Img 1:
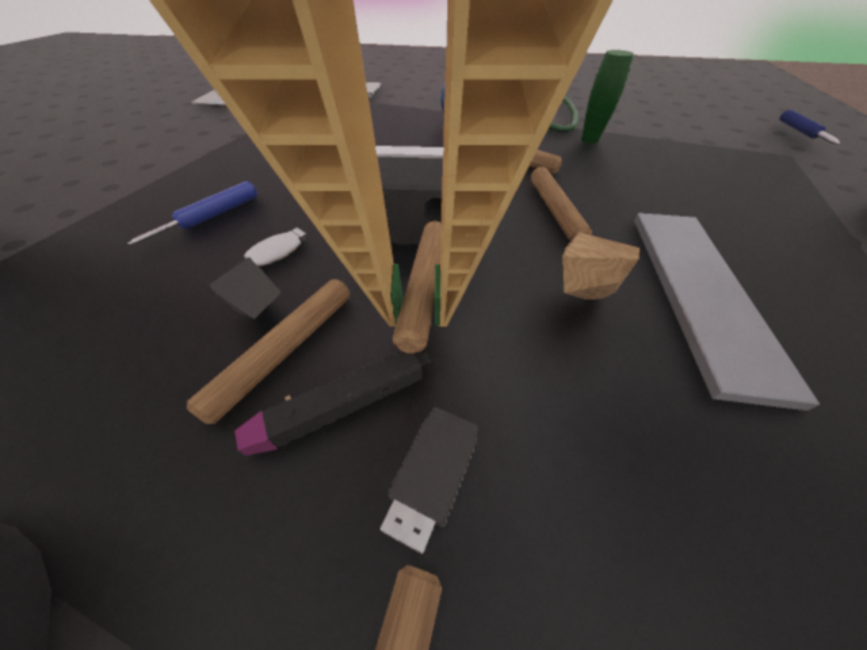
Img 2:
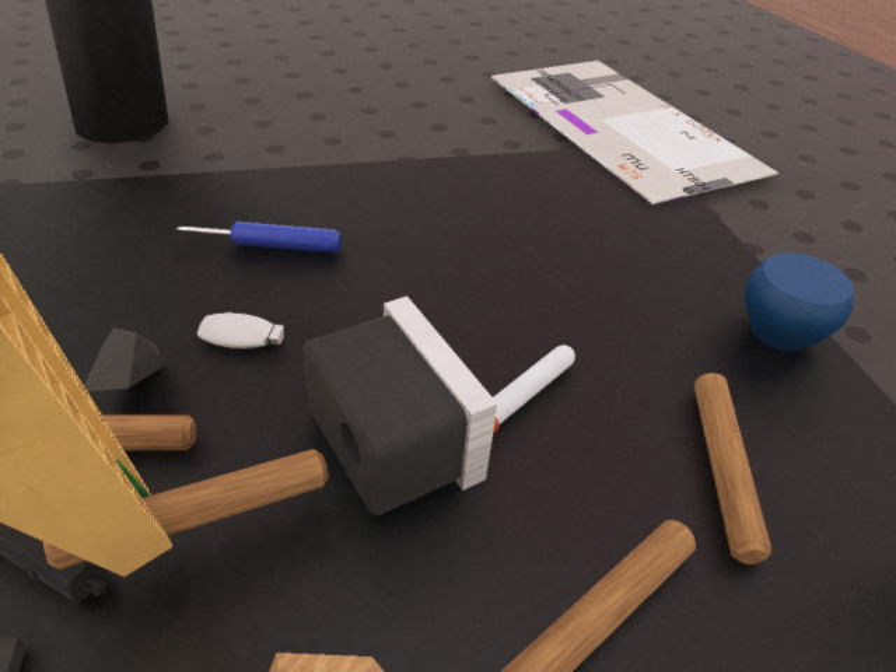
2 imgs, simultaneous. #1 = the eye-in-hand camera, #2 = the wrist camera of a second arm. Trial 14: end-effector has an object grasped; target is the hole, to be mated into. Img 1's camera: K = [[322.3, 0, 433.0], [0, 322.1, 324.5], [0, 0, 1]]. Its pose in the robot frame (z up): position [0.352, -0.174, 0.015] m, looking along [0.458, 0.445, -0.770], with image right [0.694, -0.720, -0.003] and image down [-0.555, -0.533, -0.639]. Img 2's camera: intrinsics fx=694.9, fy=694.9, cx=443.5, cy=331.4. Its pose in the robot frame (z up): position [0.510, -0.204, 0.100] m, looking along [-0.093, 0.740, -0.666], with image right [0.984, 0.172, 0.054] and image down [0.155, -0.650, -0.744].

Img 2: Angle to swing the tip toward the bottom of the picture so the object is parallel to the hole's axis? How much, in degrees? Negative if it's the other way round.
-6
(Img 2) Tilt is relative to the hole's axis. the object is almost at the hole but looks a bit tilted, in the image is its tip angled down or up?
its tip is angled down.
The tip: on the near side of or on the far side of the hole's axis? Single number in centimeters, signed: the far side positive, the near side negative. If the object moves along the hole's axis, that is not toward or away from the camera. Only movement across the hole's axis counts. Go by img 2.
0.45
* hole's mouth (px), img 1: (436, 210)
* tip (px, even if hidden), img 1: (436, 230)
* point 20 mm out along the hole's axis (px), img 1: (434, 232)
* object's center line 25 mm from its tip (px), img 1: (429, 257)
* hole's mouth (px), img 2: (350, 443)
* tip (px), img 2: (323, 466)
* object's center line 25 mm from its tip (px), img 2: (245, 489)
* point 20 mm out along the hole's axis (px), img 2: (291, 467)
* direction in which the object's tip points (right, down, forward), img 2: [0.89, -0.21, 0.41]
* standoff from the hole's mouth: 0.98 cm
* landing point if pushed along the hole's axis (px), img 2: (351, 454)
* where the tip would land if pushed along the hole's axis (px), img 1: (437, 220)
